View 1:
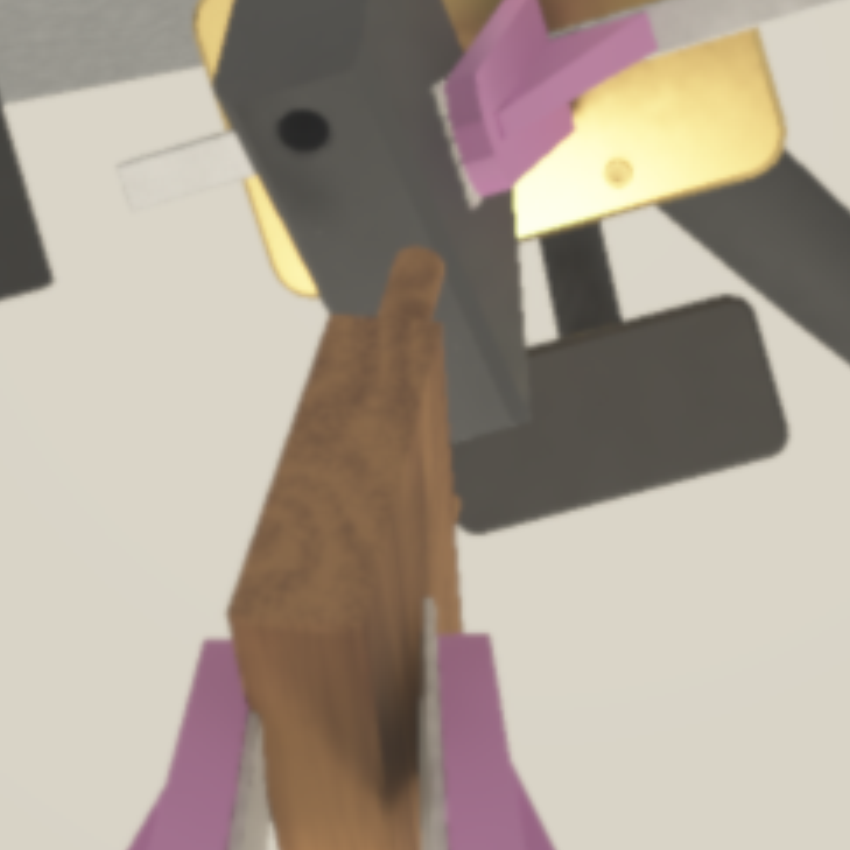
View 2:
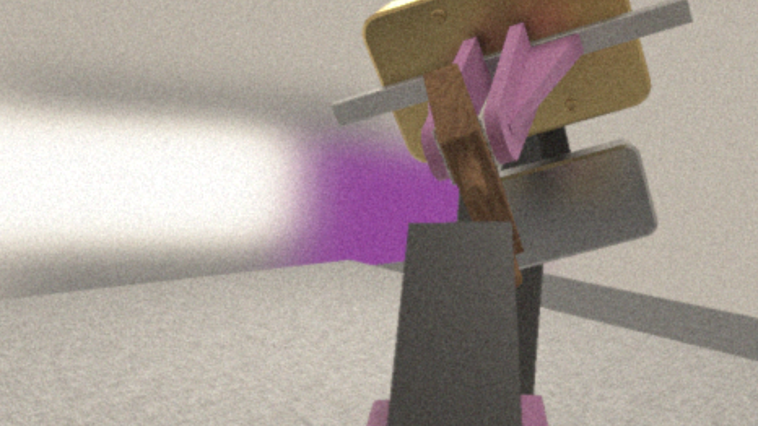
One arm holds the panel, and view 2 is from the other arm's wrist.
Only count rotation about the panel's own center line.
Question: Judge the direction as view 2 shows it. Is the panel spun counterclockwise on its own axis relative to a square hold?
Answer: no
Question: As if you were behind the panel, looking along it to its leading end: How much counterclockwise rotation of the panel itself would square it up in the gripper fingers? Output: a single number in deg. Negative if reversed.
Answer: -5
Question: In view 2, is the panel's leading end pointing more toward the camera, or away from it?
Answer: toward
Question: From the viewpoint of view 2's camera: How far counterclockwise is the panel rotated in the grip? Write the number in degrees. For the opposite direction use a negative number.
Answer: -5
